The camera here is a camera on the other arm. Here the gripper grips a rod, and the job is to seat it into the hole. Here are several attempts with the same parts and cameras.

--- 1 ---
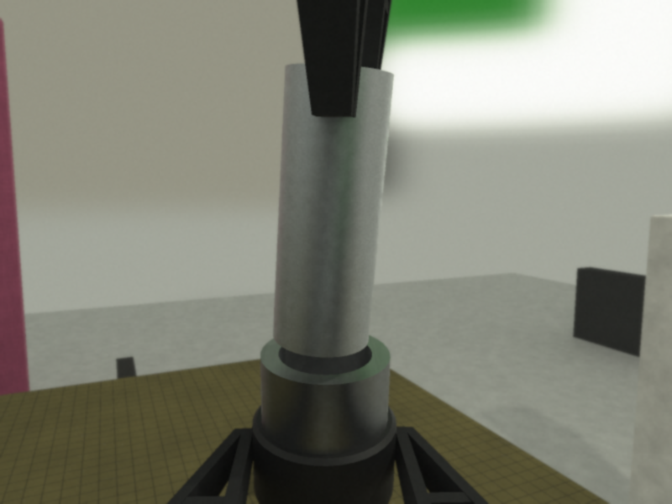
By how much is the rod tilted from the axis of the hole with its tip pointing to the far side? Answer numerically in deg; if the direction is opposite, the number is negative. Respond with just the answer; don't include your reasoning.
1
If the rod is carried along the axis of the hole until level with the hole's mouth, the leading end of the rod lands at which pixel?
(320,360)
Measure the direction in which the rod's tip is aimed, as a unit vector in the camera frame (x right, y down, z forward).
[-0.07, 0.97, 0.25]

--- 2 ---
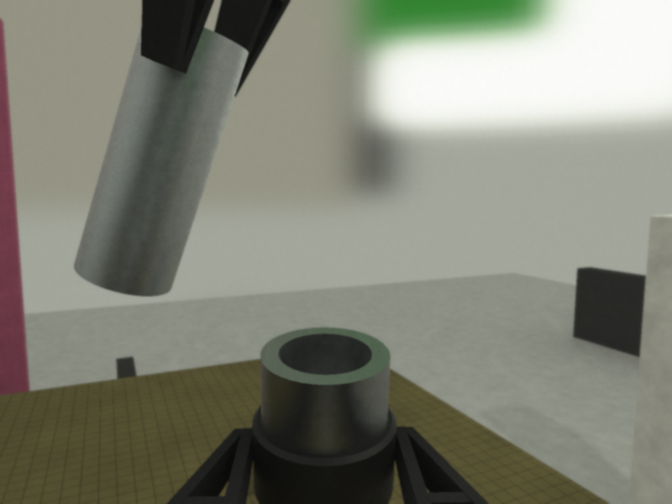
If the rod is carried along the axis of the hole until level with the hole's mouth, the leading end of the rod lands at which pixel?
(131,346)
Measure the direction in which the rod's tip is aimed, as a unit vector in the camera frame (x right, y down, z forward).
[-0.36, 0.92, 0.19]

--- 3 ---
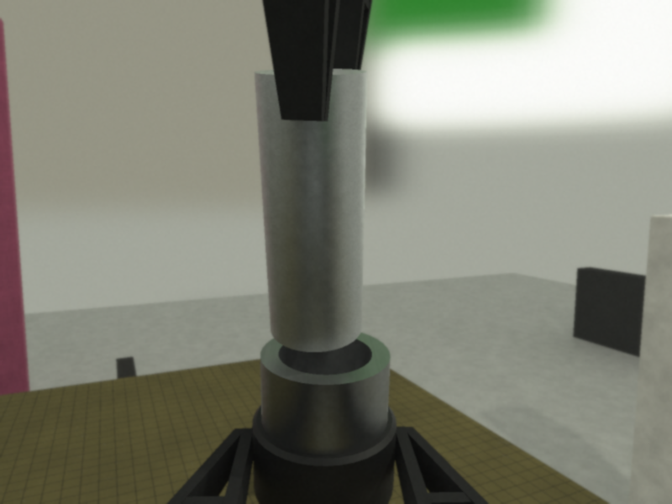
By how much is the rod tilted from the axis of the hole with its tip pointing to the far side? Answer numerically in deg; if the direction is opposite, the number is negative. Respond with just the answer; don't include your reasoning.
9
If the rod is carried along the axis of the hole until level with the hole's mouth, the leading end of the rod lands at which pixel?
(316,350)
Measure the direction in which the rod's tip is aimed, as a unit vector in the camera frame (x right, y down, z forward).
[0.00, 0.92, 0.39]

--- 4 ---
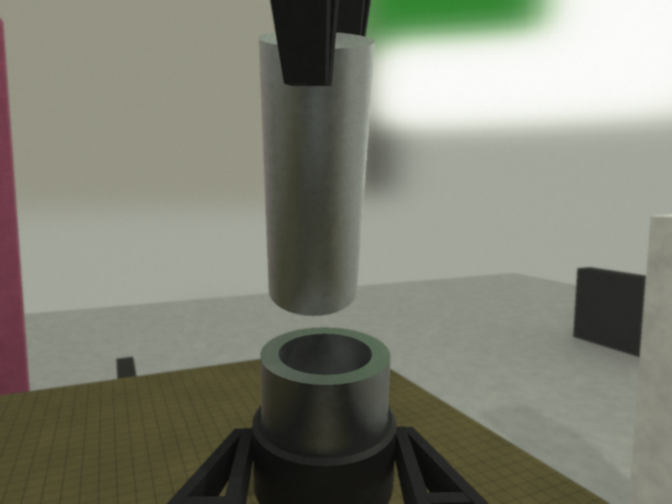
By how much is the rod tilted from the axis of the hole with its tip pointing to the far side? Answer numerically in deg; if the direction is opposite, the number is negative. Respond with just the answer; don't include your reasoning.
17
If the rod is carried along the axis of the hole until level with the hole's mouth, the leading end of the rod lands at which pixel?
(312,339)
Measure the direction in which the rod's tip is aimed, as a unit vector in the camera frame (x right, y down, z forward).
[-0.04, 0.86, 0.51]

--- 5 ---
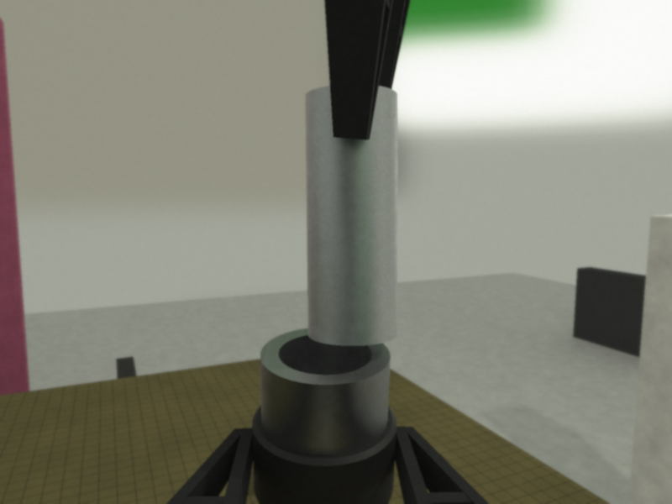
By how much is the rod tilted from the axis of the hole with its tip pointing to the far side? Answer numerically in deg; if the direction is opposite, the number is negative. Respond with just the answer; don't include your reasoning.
-10
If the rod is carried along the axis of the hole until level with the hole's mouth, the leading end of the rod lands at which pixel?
(352,346)
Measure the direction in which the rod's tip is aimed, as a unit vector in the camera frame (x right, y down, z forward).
[0.01, 1.00, 0.08]

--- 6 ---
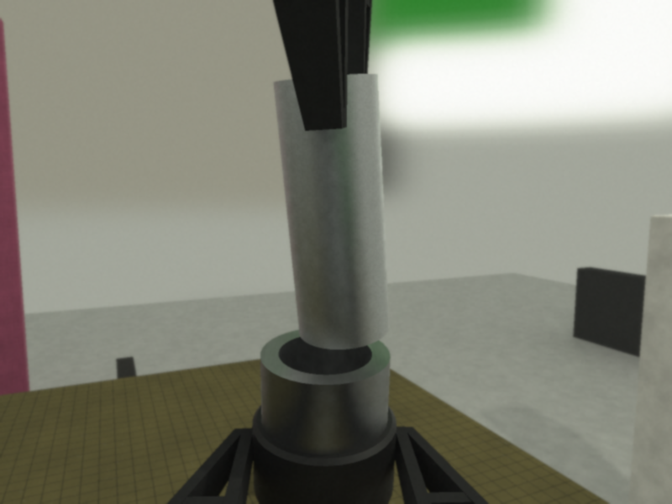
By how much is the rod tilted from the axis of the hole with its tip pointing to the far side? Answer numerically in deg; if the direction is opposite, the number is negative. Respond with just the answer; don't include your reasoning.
3
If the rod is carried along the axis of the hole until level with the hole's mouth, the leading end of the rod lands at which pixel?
(343,347)
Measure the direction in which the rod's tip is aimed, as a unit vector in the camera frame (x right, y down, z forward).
[0.07, 0.95, 0.29]

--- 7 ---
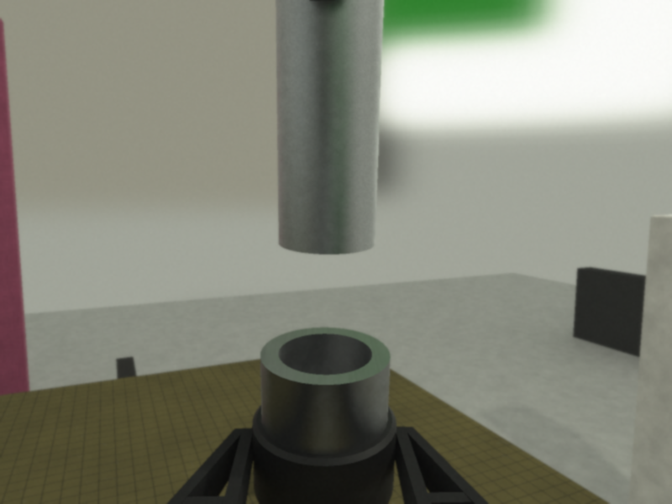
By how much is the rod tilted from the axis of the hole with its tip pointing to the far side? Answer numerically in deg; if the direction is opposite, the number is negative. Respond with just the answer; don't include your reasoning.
0
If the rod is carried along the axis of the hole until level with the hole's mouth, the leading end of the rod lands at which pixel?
(325,352)
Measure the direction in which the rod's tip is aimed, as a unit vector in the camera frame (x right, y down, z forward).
[-0.02, 0.97, 0.24]

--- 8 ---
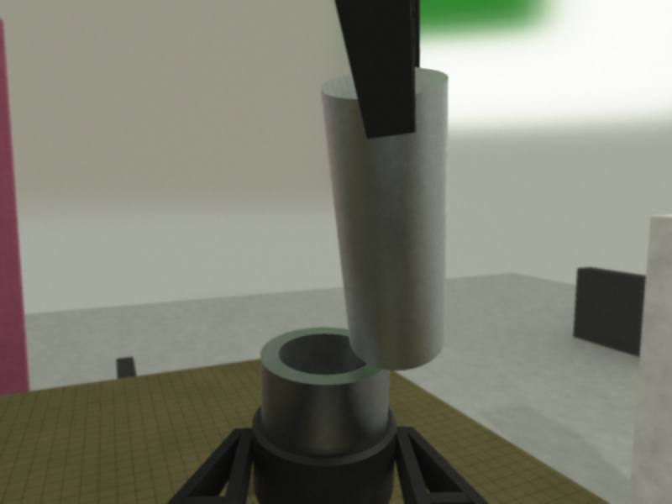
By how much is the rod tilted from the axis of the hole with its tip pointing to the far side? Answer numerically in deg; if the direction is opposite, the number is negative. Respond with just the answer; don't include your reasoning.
18
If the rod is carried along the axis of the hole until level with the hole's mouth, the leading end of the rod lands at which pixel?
(395,359)
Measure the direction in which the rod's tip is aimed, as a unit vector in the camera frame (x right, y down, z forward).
[0.10, 0.85, 0.52]
